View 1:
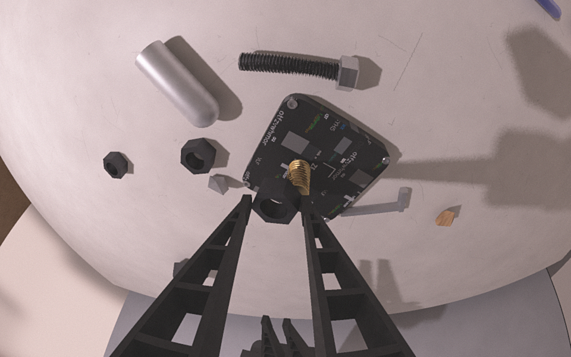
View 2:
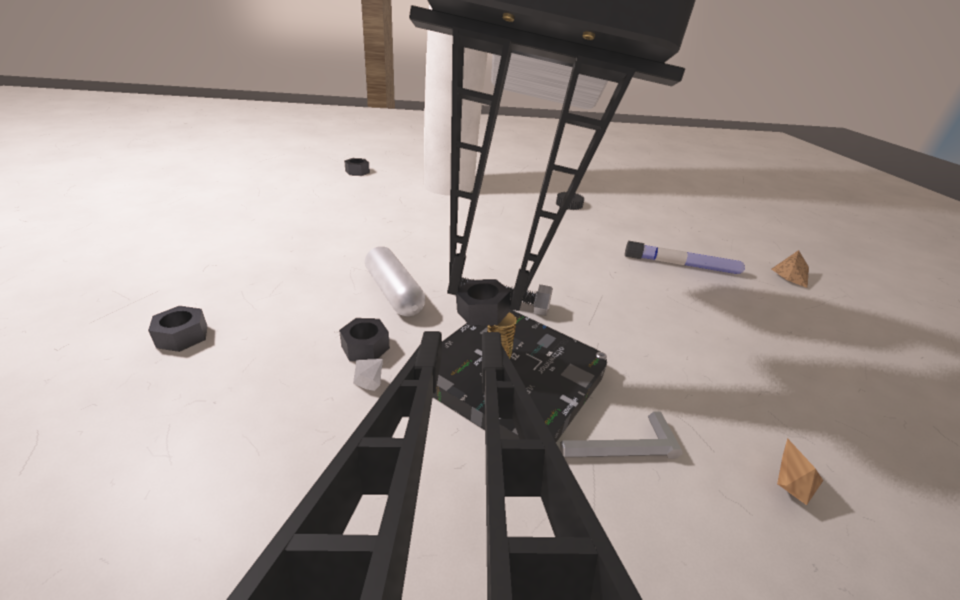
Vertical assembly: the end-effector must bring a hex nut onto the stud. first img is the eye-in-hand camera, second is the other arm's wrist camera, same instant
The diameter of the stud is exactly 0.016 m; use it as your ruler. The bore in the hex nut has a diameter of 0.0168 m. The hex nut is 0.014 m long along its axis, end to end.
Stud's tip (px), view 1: [296, 194]
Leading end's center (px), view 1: [279, 193]
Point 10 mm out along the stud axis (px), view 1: [295, 205]
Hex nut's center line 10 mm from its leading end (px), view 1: [275, 205]
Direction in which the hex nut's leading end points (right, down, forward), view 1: [0.23, -0.62, 0.75]
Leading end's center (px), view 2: [483, 312]
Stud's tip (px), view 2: [502, 318]
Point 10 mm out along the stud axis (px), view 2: [504, 303]
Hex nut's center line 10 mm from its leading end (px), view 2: [483, 296]
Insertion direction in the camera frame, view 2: [-0.07, 0.82, 0.56]
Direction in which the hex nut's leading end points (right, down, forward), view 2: [0.04, 0.84, 0.54]
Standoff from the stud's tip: 1.7 mm
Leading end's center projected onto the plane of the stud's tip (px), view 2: [483, 314]
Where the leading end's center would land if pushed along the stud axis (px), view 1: [279, 191]
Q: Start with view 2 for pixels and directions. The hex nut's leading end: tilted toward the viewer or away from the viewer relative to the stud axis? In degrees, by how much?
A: Toward, 1°
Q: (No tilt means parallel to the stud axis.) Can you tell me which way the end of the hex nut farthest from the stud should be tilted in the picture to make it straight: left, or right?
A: Right
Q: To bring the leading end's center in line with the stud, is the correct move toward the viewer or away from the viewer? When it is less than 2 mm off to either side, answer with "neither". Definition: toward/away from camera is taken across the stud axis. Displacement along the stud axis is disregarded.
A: neither
